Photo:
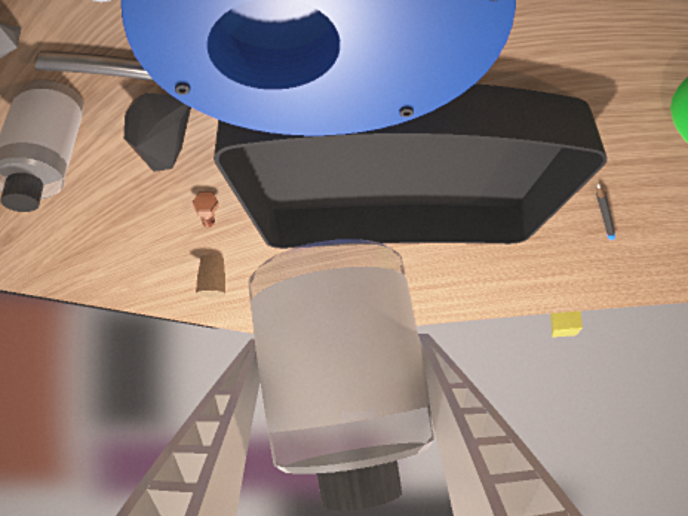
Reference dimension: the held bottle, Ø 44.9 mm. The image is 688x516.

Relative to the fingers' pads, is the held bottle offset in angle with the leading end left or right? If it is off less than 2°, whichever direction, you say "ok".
left
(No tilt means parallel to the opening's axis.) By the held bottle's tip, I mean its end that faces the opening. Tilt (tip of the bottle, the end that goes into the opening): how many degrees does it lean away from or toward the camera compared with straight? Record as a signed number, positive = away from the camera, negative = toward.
3°
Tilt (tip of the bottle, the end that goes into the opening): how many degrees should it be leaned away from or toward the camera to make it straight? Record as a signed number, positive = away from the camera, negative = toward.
-3°
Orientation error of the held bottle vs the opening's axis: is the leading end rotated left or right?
left
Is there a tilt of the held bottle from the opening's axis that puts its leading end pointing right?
no
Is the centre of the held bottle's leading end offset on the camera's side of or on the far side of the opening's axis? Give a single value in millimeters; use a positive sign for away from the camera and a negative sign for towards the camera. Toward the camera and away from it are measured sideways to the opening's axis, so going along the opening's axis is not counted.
+9
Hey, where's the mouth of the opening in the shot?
(273,48)
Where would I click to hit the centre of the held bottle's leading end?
(324,268)
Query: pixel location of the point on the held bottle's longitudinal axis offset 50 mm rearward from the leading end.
(353,442)
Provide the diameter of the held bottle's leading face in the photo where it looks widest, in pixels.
141 px
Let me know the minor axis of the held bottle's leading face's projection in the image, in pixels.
47 px
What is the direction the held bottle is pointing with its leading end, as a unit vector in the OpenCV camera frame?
[-0.16, -0.98, 0.12]
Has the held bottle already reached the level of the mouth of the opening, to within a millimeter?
no
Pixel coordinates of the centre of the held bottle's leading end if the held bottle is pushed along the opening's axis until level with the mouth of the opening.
(320,64)
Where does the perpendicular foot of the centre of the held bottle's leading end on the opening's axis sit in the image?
(263,260)
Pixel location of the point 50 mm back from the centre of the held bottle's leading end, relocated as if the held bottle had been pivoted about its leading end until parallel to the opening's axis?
(329,444)
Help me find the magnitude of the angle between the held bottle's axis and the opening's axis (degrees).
8°
